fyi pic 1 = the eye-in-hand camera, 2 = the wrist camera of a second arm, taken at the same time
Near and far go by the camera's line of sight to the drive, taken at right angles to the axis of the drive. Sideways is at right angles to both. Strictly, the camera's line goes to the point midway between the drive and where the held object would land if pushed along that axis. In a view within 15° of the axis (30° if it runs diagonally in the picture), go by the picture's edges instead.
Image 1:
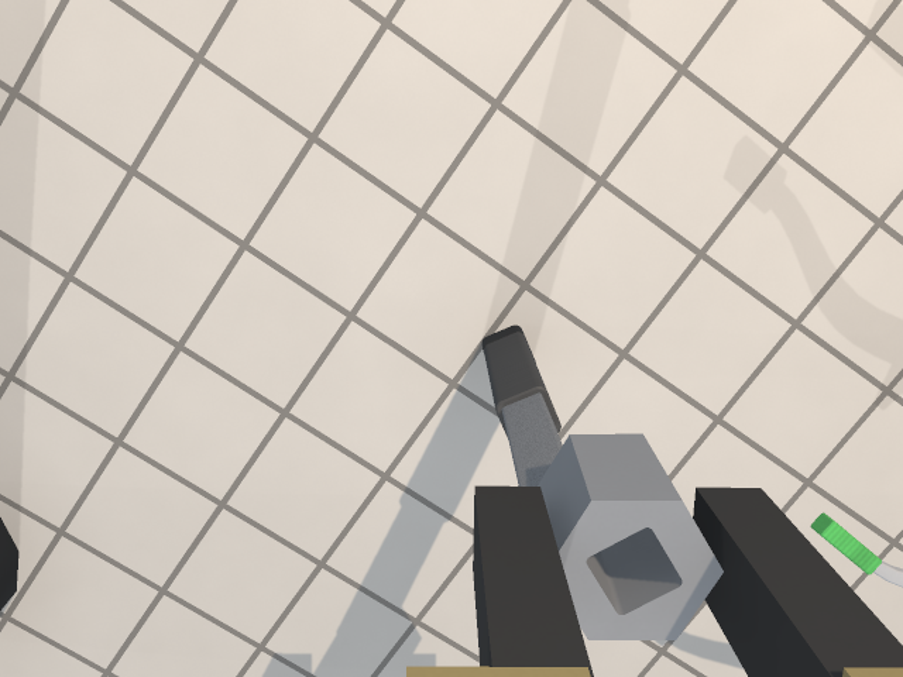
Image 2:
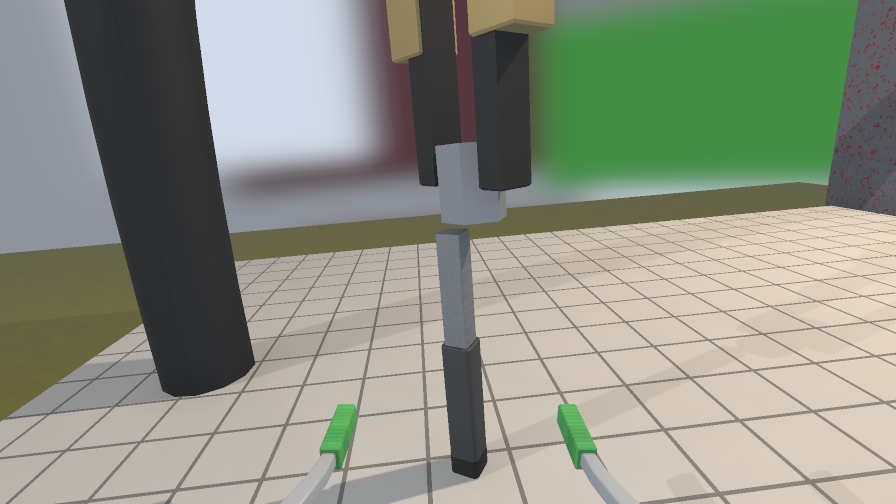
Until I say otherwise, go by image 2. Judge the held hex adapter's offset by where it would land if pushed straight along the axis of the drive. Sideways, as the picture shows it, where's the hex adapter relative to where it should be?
Too far right
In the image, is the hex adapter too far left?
No
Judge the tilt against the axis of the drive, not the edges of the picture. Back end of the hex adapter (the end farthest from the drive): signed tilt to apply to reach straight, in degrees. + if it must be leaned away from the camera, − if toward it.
-3°
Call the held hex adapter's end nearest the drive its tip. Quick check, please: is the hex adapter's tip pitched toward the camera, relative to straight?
Yes
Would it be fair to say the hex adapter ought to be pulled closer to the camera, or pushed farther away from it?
pushed
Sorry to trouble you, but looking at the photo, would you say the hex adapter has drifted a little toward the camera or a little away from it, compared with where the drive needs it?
toward
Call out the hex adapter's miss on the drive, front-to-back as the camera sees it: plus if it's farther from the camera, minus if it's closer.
-3.4 mm
